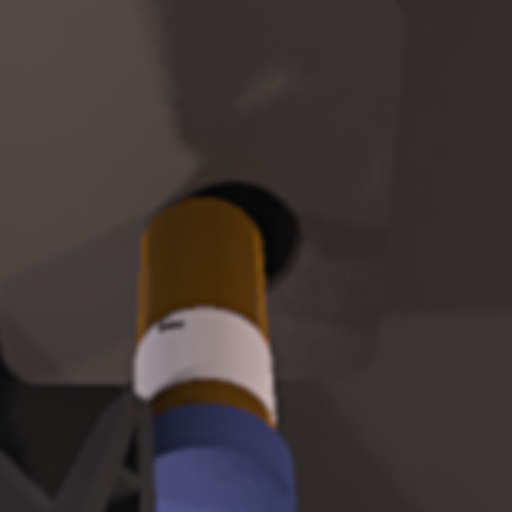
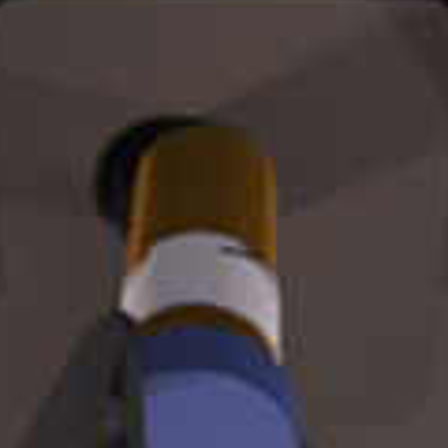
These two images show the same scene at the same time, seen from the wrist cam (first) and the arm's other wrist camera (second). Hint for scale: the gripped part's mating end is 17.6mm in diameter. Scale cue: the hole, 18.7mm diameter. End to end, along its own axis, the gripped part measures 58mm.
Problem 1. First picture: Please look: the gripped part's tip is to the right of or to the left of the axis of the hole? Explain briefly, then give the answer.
Tip at (200, 248), hole at (231, 242)
Gap along the axis ≈ 0.1 mm
Pushed straight in, it lands at (200, 247)
Its miss has a component of 30.6 px to the left
Scale that way ≈ 6.82 px/mm
Offset = 30.6 / 6.82 = 4.5 mm
So: left

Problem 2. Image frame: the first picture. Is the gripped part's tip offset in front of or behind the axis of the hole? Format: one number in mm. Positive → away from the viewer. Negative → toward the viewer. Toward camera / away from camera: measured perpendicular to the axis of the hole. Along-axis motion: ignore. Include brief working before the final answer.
The first picture: tip at (200, 248), hole at (231, 242)
The second picture: tip at (206, 183), hole at (171, 187)
Let g be the gap along the axis, d the offset away from the first picture's camera, and s the offset to the right in the first picture
s ≈ -4.5 mm
In the first picture it looks 0.5 mm out along the axis: 0.53 g + 0.85 d + 0.02 s = 0.5
In the second picture it looks -0.9 mm out along the axis: 0.47 g - 0.88 d + 0.1 s = -0.9
Solving: g = 0.2 mm, d = 0.6 mm
So: +0.6
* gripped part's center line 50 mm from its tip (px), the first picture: (205, 471)
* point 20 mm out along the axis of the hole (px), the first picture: (235, 322)
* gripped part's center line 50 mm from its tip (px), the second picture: (195, 411)
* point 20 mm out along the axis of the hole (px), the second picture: (164, 267)
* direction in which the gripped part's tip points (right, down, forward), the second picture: [0.03, -0.62, 0.78]
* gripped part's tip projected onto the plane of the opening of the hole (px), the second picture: (206, 182)

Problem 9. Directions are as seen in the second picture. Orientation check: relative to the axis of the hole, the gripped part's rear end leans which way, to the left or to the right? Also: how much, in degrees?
0°

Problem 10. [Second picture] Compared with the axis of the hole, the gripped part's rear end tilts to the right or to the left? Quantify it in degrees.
0°
